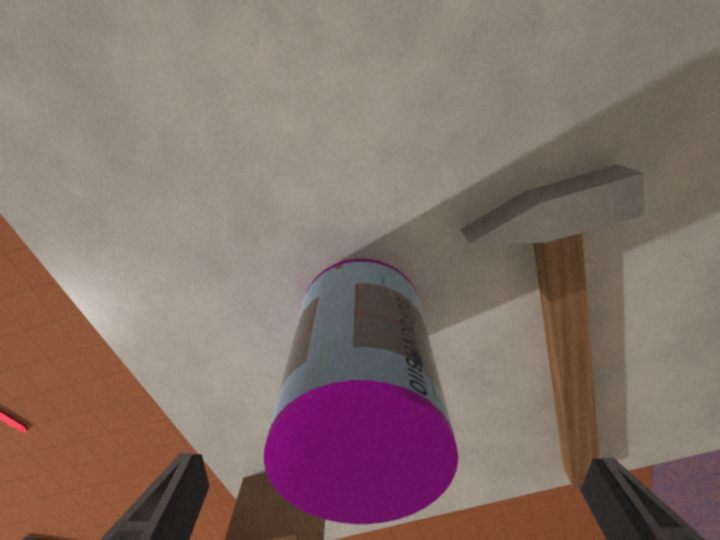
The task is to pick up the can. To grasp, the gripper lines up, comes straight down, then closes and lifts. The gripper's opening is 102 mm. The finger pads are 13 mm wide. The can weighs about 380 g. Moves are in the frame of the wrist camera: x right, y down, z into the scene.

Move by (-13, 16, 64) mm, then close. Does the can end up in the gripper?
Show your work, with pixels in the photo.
Open fingertips: (235, 430) and (470, 432)
Their height above the table: 90 mm
Way in: clear.
The fingers overlap it by 20 mm from their tips.
Width at the pads: 73 mm
Once gripped, the pads press on it head-on.
Weight: about 380 g
Center of mass: (361, 368), 5 mm horizontally from the middle of where it's gripped
The pads can hold that.
Answer: Yes
